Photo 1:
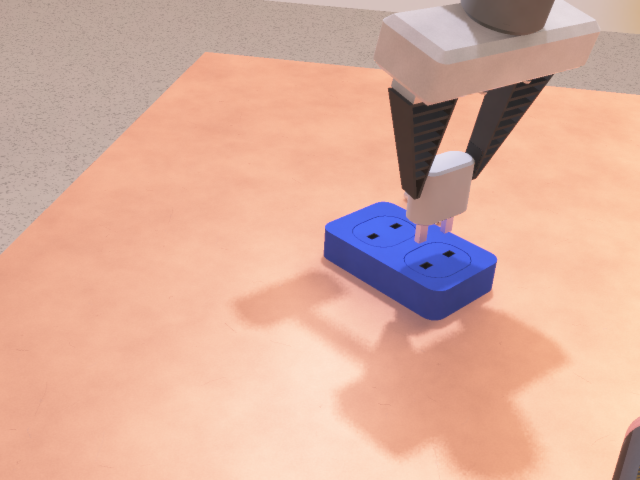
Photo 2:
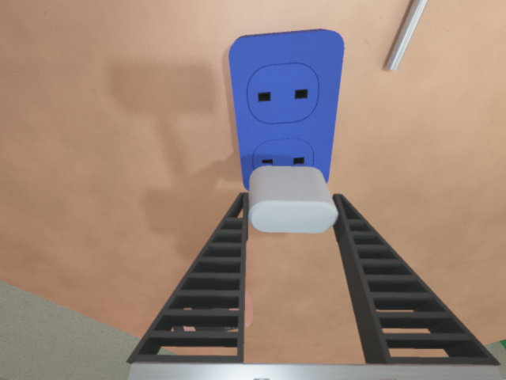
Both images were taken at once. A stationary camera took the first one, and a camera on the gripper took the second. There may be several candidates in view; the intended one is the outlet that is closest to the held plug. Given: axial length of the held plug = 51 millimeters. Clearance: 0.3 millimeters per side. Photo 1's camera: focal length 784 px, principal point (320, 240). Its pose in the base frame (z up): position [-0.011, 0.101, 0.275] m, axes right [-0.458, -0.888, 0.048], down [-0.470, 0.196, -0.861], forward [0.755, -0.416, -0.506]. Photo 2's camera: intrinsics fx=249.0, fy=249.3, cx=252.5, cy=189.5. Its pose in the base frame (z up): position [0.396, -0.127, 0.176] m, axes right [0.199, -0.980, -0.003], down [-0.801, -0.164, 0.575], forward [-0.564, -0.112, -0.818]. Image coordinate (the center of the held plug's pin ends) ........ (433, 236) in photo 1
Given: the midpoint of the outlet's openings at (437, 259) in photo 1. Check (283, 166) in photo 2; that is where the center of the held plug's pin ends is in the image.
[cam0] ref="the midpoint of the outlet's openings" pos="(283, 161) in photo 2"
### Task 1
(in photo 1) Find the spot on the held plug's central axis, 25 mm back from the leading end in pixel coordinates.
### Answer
(438, 200)
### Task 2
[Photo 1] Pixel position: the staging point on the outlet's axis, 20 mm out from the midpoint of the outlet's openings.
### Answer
(441, 231)
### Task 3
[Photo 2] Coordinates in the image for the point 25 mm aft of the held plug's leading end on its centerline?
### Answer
(287, 188)
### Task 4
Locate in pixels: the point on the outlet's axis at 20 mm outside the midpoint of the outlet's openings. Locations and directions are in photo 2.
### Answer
(286, 177)
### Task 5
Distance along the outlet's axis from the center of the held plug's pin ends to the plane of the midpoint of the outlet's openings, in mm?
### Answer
14.6 mm
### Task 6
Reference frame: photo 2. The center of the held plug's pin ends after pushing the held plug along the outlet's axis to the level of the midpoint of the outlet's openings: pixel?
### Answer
(281, 155)
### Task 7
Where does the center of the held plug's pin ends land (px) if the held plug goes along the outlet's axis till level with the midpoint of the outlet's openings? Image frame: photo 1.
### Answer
(430, 256)
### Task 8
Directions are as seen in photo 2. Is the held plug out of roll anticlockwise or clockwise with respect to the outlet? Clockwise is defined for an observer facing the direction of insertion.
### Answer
Clockwise
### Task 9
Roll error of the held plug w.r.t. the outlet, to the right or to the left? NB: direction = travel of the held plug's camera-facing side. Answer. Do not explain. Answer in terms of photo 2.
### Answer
Right
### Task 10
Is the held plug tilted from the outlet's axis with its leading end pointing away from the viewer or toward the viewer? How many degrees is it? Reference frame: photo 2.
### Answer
0.3 deg toward
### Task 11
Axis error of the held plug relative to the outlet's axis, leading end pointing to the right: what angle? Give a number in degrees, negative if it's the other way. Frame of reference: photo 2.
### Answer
0.5
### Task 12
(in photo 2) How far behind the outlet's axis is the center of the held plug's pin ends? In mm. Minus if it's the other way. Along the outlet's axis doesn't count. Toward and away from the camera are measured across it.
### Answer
-5.2
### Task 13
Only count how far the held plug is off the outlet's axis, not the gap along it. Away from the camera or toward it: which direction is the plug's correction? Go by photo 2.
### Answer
Away from the camera.
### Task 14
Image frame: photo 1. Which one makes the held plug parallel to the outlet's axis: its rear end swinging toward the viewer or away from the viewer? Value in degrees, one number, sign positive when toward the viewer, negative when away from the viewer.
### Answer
-0.6
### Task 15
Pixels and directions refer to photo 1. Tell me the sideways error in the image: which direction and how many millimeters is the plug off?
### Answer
Left, 4.7 mm
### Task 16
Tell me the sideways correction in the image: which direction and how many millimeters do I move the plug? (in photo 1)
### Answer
Right, 4.7 mm
